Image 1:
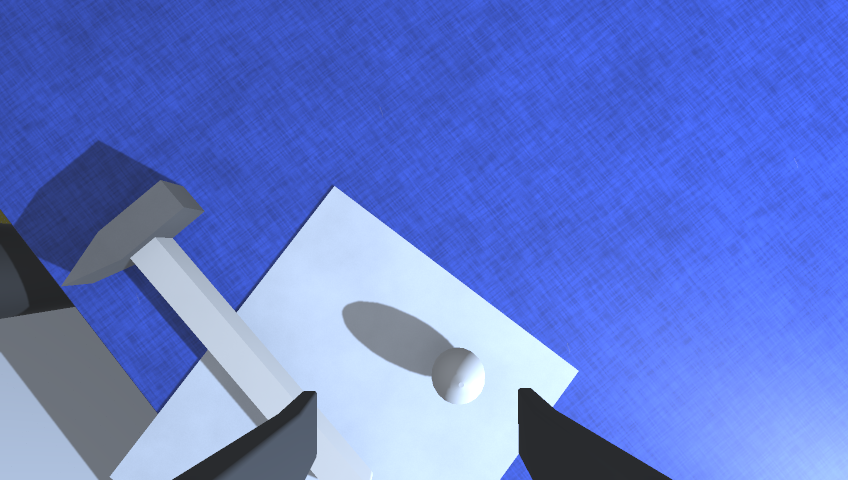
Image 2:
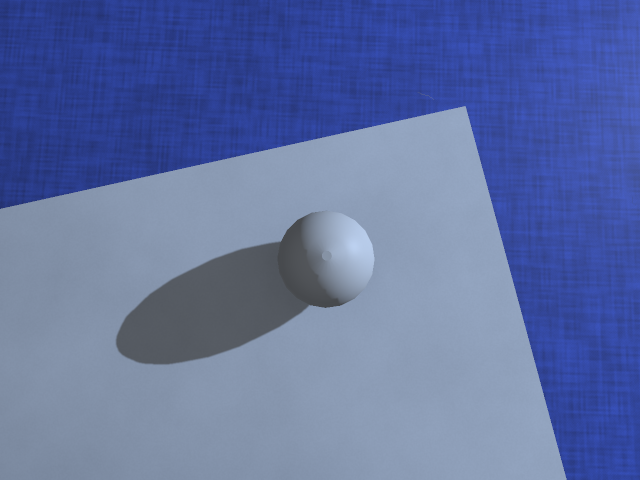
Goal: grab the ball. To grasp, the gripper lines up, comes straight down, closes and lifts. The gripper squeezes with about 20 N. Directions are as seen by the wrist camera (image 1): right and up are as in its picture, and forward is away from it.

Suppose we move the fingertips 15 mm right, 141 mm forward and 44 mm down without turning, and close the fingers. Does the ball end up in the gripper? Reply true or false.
true

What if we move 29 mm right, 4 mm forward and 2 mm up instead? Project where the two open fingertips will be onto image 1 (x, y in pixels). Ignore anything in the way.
(408, 412) and (602, 409)

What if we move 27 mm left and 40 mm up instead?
(232, 296) and (434, 295)

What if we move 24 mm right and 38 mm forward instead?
(400, 379) and (552, 377)

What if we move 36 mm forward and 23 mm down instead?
(342, 437) and (496, 435)
